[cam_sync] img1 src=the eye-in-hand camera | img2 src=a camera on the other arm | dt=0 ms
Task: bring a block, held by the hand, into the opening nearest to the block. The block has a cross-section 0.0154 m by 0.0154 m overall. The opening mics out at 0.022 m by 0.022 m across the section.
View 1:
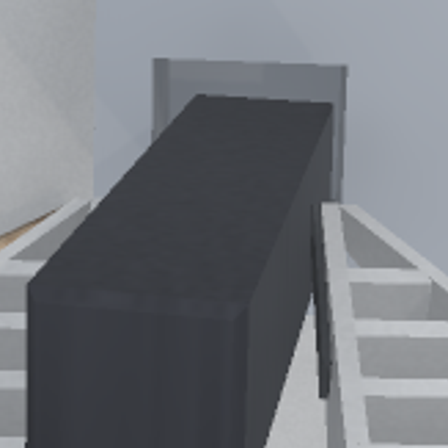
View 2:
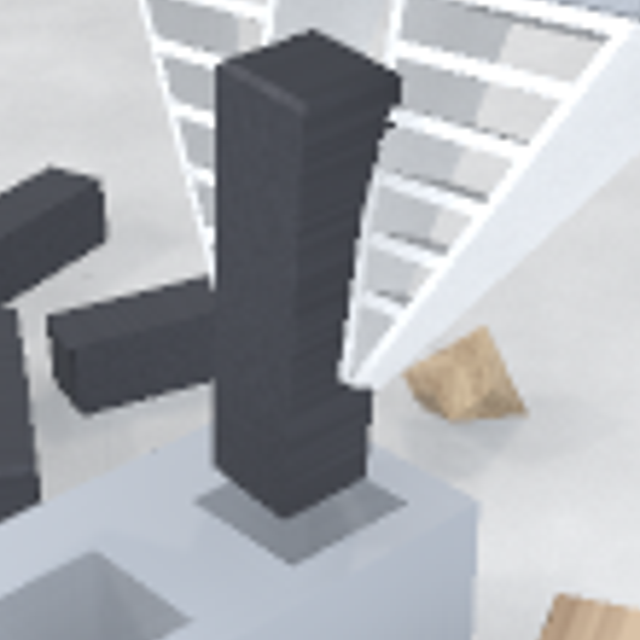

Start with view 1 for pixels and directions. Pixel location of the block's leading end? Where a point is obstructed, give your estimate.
(263, 164)

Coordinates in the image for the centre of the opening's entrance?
(247, 156)

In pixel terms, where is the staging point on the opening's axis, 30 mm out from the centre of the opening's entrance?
(234, 247)

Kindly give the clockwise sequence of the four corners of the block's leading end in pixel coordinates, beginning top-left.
(205, 100), (327, 108), (322, 228), (202, 219)

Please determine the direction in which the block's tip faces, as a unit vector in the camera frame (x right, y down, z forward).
[0.16, -0.13, 0.98]

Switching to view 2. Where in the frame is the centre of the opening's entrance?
(299, 502)

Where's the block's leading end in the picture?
(289, 477)

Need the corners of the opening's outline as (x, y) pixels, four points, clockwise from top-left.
(191, 501), (305, 443), (408, 503), (292, 566)

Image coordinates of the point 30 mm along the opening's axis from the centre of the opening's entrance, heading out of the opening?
(293, 312)

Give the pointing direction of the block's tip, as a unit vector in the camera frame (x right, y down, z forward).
[-0.04, 0.71, 0.70]

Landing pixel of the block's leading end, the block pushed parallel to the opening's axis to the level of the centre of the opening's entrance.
(289, 496)

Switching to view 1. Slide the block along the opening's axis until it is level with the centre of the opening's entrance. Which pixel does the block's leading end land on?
(264, 156)

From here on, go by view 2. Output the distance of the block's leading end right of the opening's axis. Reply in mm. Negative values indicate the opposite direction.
-1

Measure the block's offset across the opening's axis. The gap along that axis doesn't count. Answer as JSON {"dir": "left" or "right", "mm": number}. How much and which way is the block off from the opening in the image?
{"dir": "left", "mm": 1}

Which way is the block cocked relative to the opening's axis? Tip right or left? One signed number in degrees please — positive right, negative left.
-4

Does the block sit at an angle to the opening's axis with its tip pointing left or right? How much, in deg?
Left, 4 degrees

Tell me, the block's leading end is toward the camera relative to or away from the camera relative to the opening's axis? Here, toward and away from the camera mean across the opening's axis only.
Away

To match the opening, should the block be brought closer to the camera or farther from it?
Closer

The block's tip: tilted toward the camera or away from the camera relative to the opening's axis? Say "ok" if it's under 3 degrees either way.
Away

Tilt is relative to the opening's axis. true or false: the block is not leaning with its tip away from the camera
false

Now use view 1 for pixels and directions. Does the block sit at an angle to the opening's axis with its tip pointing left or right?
Right

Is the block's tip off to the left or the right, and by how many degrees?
The right, 7°
